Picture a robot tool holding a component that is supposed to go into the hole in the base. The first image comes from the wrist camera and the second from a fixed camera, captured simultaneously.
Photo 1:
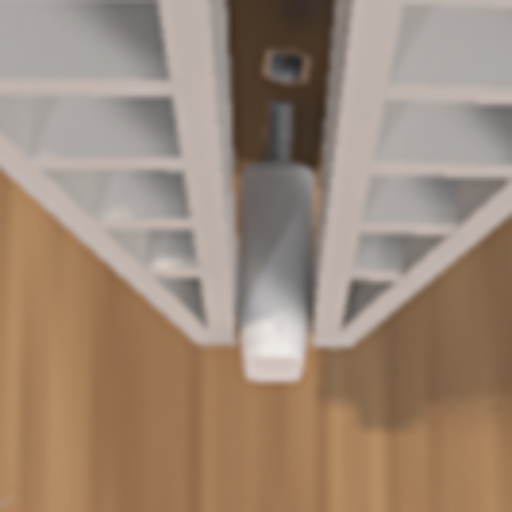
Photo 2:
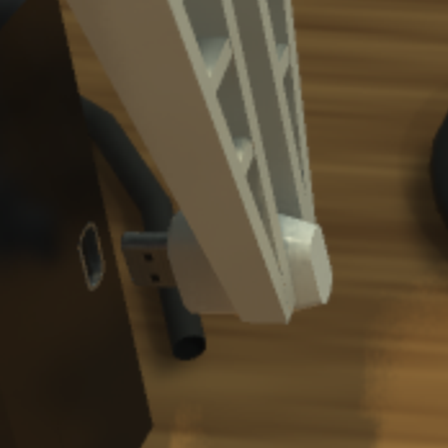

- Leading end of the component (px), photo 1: (278, 116)
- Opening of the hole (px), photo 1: (286, 66)
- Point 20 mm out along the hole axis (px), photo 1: (250, 269)
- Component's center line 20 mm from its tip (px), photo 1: (274, 322)
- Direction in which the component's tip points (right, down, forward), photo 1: [0.02, -0.99, 0.17]
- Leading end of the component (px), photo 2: (129, 259)
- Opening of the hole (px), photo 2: (91, 256)
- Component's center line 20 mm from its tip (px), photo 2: (286, 263)
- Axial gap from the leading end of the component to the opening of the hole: 5.3 mm
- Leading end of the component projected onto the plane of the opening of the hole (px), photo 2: (90, 250)
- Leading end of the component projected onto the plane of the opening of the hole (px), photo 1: (287, 63)
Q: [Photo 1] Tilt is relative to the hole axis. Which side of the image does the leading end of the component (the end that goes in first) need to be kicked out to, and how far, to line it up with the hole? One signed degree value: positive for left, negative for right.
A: -8°
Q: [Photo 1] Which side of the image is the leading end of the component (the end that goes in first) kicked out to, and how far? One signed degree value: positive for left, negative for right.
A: 8°
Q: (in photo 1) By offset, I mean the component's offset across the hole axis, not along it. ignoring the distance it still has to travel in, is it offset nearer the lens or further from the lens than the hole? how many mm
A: nearer the lens, 0.9 mm
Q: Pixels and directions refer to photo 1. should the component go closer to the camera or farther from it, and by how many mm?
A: farther from the camera, 0.9 mm
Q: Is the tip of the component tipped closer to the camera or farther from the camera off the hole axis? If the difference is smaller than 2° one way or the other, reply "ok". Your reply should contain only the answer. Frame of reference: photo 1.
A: Farther
